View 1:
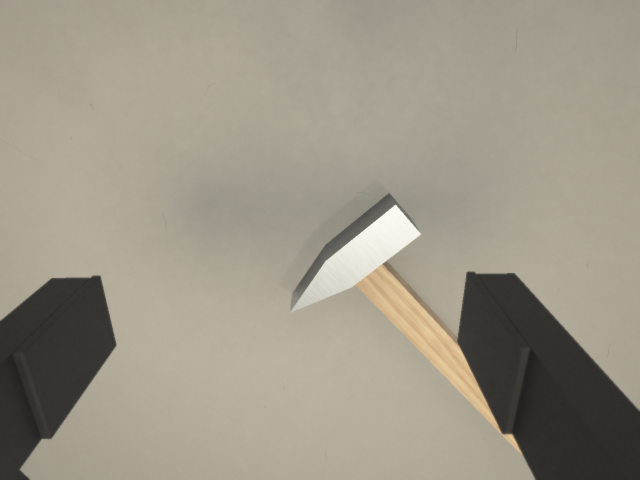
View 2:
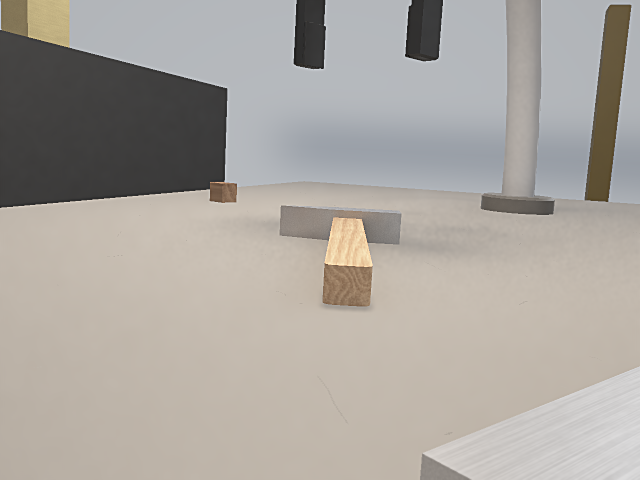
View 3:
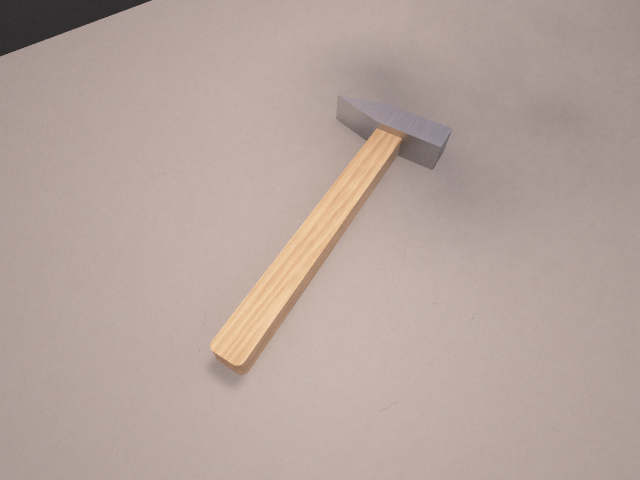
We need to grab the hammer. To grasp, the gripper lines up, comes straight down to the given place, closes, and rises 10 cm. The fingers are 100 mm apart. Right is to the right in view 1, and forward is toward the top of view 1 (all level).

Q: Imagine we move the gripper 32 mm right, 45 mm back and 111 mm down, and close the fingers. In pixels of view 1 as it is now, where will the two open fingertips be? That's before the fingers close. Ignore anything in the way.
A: (269, 272) and (447, 270)

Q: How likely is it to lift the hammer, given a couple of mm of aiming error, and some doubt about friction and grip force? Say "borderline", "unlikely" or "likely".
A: likely
